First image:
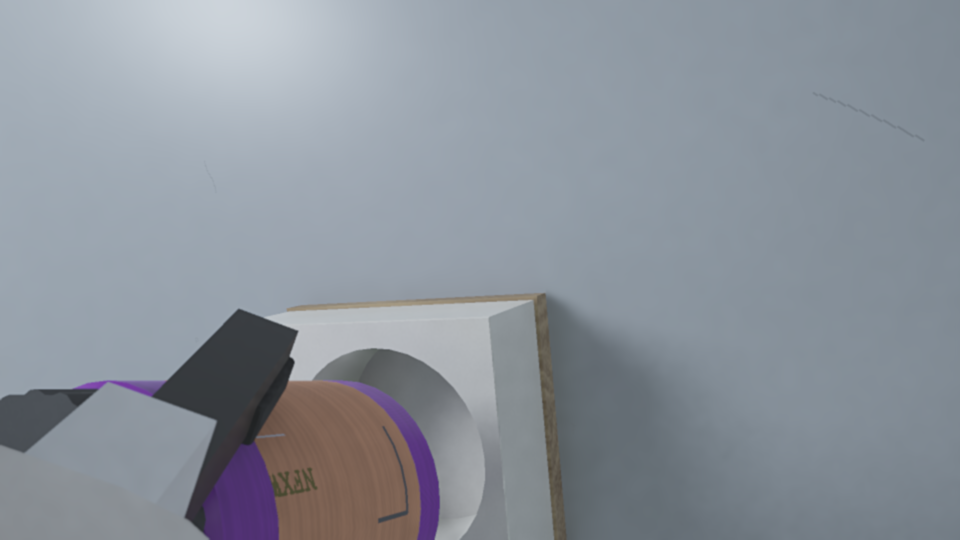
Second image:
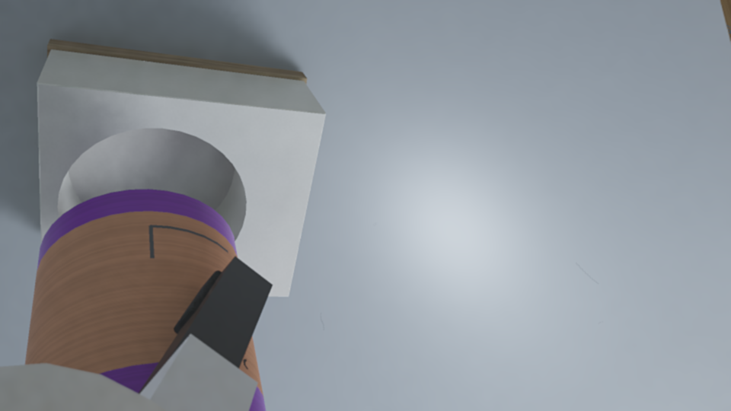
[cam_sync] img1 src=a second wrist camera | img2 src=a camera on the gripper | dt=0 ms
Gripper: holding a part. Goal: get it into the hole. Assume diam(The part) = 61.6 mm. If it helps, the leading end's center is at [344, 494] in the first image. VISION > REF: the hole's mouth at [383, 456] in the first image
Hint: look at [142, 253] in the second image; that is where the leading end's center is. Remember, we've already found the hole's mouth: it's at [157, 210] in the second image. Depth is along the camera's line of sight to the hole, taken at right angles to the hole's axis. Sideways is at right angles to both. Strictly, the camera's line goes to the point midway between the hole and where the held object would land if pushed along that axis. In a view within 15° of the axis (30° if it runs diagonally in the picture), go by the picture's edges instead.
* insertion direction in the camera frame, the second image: [-0.31, -0.49, 0.81]
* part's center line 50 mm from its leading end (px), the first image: [209, 524]
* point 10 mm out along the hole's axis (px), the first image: [367, 466]

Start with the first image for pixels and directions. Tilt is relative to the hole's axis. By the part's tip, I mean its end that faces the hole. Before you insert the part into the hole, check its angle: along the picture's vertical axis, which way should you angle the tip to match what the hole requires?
Up

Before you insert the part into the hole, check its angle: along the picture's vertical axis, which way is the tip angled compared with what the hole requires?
Down
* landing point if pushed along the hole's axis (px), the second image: [142, 208]
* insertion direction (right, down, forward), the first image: [0.39, -0.09, 0.92]

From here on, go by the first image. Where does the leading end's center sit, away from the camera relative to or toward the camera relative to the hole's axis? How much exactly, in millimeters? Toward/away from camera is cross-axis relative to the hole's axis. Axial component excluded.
toward, 4.3 mm
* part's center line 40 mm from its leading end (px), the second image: [146, 353]
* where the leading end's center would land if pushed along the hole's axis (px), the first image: [399, 459]
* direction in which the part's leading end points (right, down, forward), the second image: [-0.28, -0.67, 0.68]

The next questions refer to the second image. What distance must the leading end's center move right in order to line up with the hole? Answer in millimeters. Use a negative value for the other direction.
5.3
